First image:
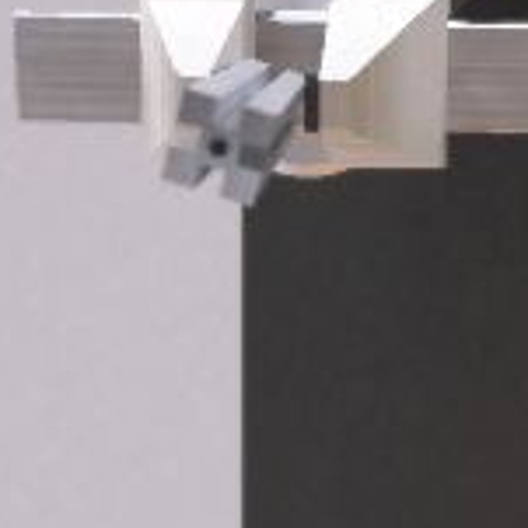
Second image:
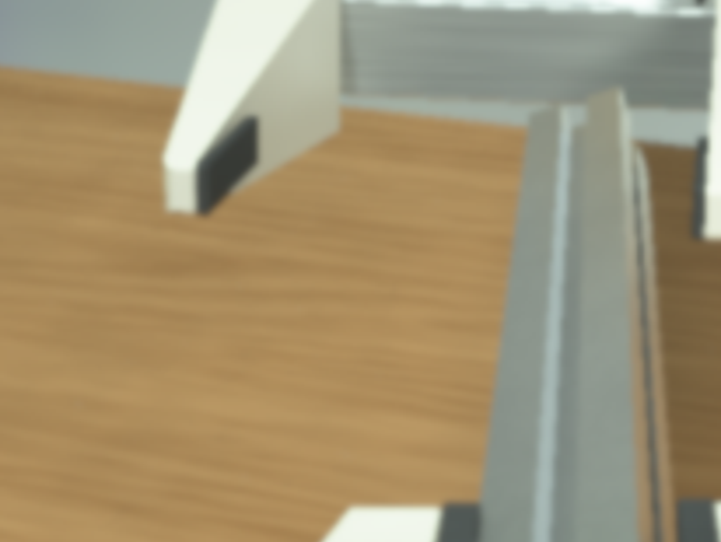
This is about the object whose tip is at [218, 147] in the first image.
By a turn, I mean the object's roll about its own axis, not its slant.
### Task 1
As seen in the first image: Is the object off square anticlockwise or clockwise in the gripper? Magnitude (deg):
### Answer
16 degrees clockwise

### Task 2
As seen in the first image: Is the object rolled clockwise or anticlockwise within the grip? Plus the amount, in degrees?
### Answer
16 degrees clockwise

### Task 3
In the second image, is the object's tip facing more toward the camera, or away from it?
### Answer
Away

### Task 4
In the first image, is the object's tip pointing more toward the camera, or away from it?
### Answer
Toward
